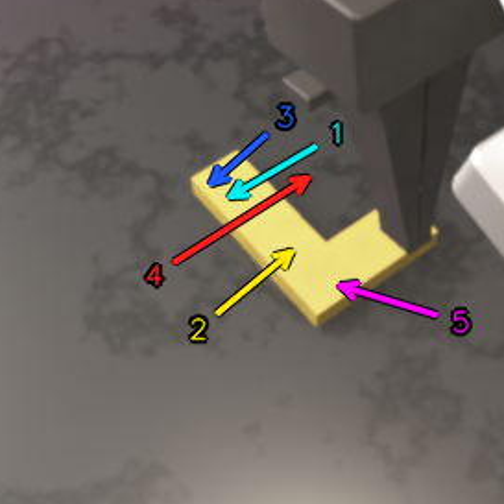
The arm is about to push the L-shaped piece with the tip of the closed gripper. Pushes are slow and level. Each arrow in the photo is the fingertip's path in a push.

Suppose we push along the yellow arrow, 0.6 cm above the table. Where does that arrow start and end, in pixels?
From [218, 312] to [291, 252]

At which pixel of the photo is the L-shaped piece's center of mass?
[308, 237]

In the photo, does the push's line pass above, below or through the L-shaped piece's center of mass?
Through it

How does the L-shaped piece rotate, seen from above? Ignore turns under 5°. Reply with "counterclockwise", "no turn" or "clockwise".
no turn
